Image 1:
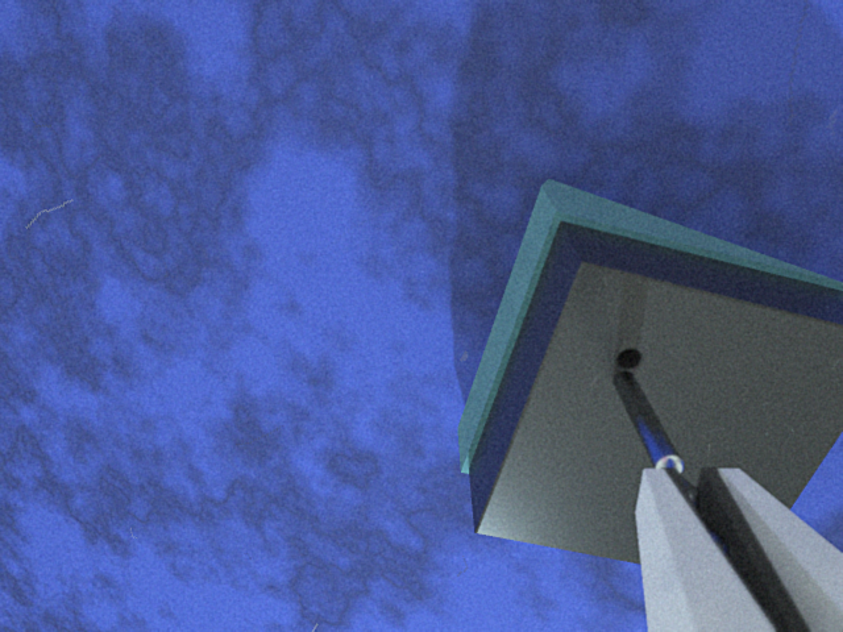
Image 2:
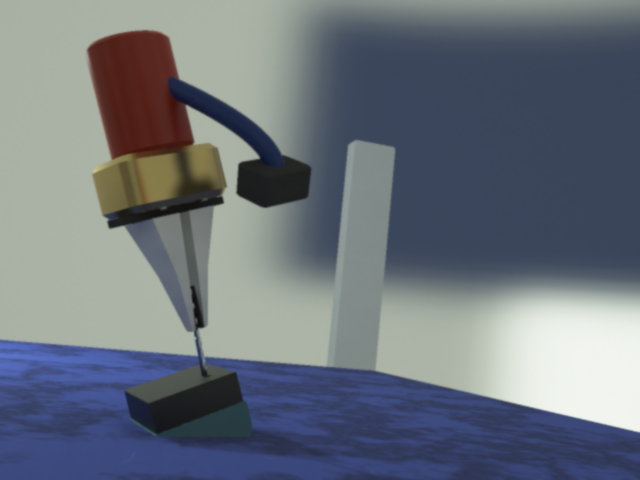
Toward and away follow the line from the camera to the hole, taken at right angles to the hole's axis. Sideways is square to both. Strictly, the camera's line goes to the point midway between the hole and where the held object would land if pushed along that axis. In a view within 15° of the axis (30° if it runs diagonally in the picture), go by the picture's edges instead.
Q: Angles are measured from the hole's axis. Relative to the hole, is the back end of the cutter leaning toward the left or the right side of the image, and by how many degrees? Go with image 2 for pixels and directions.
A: Toward the right side, 3 degrees
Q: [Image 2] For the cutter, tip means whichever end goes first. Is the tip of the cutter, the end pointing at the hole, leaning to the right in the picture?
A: No
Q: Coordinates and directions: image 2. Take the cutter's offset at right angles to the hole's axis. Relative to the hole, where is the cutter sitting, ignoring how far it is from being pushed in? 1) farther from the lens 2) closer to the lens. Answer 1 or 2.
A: 1
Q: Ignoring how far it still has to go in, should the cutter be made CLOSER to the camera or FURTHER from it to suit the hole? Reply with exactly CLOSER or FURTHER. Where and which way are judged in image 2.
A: CLOSER
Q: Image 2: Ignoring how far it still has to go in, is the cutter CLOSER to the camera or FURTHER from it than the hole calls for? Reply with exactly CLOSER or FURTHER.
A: FURTHER
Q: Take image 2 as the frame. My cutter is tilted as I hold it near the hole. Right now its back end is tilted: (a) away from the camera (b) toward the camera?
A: b
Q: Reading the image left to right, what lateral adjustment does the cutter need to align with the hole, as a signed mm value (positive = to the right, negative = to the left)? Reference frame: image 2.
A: +2 mm
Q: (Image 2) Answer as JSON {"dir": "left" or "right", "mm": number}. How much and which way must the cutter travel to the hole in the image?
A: {"dir": "right", "mm": 2}
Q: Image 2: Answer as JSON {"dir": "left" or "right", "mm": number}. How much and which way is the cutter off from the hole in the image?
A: {"dir": "left", "mm": 2}
